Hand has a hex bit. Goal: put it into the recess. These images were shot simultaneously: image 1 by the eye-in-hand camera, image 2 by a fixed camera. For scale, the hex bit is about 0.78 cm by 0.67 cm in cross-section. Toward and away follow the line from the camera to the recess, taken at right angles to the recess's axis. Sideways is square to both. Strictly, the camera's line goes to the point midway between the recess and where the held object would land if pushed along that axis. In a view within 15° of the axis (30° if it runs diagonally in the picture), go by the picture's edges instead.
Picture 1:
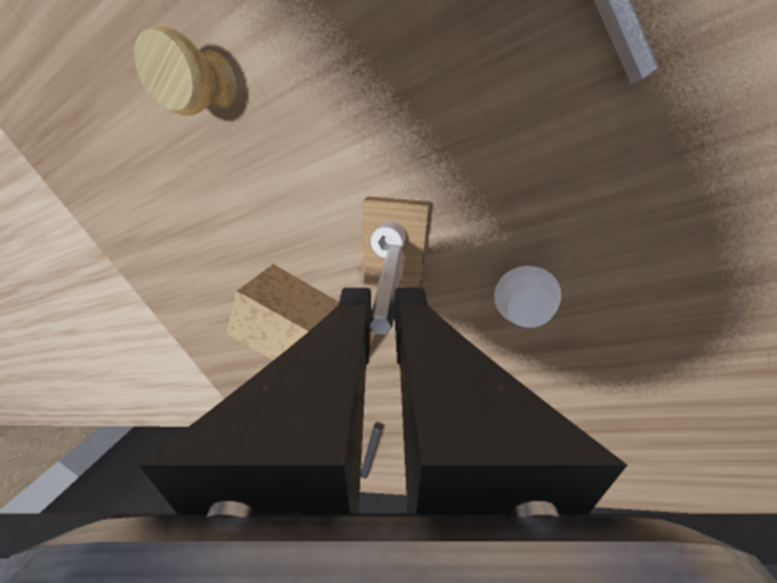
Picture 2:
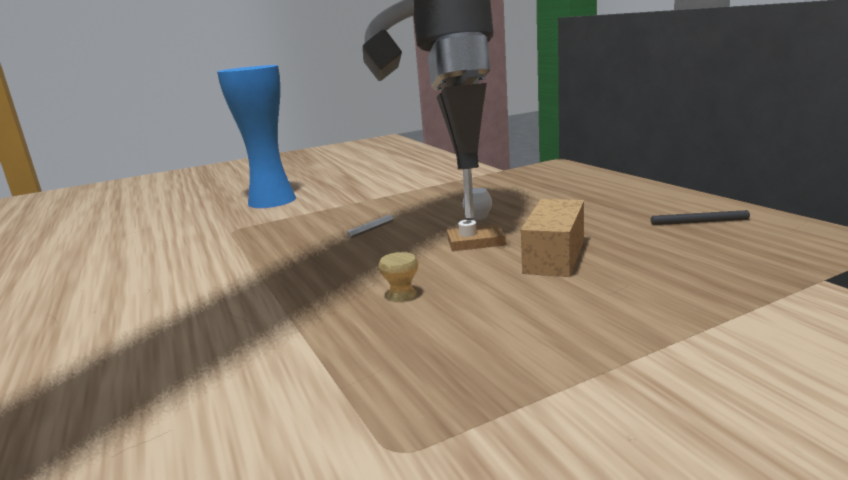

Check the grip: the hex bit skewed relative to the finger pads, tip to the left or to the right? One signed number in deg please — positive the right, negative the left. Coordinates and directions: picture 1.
+7
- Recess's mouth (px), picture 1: [386, 243]
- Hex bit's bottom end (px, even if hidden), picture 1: [395, 252]
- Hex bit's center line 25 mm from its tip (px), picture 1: [389, 279]
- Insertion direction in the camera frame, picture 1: [0.23, -0.51, 0.83]
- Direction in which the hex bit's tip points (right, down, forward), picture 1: [0.12, -0.55, 0.83]
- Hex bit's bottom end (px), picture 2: [469, 217]
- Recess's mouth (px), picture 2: [467, 222]
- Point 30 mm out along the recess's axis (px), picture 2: [464, 188]
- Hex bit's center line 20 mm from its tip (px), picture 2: [468, 194]
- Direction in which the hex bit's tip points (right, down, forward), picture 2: [0.07, 0.97, 0.23]
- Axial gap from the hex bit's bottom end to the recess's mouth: 2.5 mm
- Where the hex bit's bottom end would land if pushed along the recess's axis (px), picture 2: [469, 220]
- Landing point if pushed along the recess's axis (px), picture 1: [396, 250]
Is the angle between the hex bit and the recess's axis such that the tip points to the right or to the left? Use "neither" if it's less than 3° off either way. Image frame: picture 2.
neither
